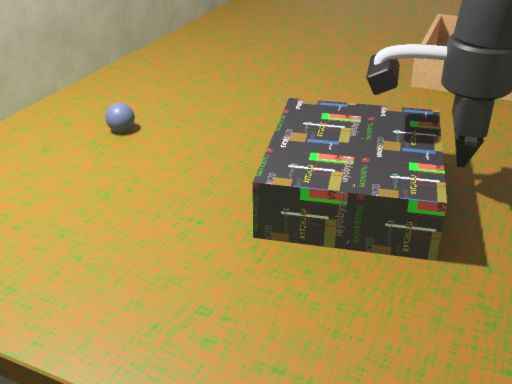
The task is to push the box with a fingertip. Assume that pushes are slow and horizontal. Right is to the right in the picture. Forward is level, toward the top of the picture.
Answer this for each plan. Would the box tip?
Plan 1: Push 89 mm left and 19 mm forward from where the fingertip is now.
No.
